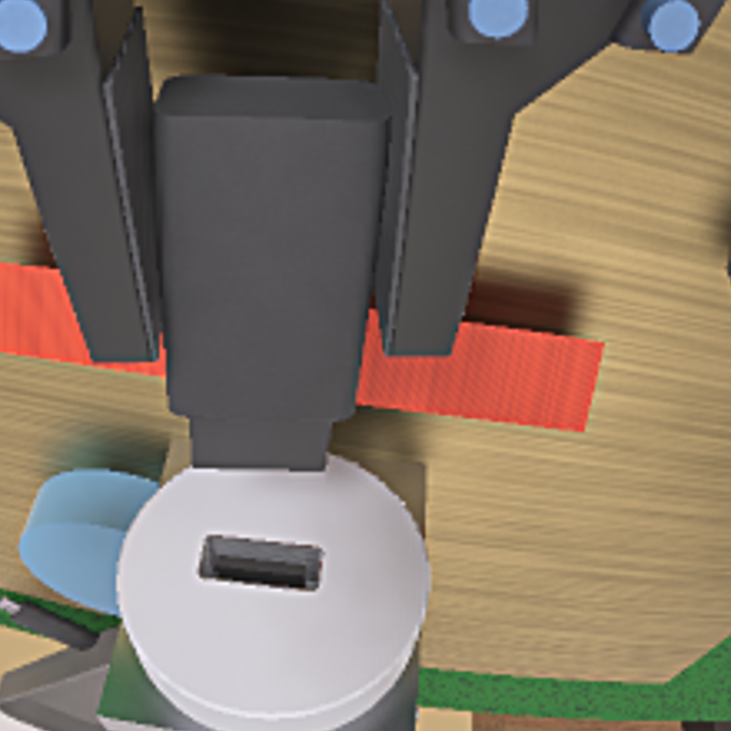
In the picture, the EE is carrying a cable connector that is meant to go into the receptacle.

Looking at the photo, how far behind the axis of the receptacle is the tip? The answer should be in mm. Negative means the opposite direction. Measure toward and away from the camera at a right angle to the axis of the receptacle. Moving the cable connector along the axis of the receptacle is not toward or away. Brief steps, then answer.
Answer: Tip at [259, 452], receptacle at [260, 563]
Gap along the axis ≈ 25.5 mm
Pushed straight in, it lands at [264, 544]
Its miss has a component of 18.5 px away from the viewer
Scale that way ≈ 5.24 px/mm
Offset = 18.5 / 5.24 = 3.5 mm
Final answer: 3.5

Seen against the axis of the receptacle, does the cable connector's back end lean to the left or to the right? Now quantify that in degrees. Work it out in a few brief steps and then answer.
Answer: Tip at [259, 452]
50 mm back along its center line: [272, 107]
If it were straight, that would be at [240, 129]
The difference has a component of 34.6 px to the right
At about 10.26 px/mm, that's 34.6 / 10.26 = 3.4 mm
Its back end leans asin(3.4 / 50) = 4° that way, so its tip points to the left
Final answer: 4 deg right

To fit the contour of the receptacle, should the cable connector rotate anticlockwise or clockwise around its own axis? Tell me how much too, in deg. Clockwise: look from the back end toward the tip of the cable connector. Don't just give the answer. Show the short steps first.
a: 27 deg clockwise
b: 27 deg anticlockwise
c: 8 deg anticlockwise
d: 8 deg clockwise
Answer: Across its tip, its midline runs from [193, 450] to [324, 453]
Matched to the receptacle, that would run from [194, 443] to [324, 460]
So it's rolled about 8° anticlockwise
Final answer: d

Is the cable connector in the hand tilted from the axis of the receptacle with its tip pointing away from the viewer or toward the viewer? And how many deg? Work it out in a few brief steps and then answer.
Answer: If it were straight, the cable connector would be seen about 37° from end-on
It's seen about 43° from end-on
Its back end leans 43 - 37 = 6° away from the viewer, so its tip points toward the viewer
Final answer: 6 deg toward

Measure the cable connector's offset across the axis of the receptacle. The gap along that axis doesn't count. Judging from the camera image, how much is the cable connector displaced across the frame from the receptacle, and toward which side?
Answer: 0.9 mm toward the right

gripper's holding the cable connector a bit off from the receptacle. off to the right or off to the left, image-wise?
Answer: to the right
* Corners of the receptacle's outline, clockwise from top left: [207, 536], [321, 548], [316, 590], [198, 576]
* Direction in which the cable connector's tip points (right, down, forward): [-0.03, 0.78, 0.62]
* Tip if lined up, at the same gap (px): [254, 473]
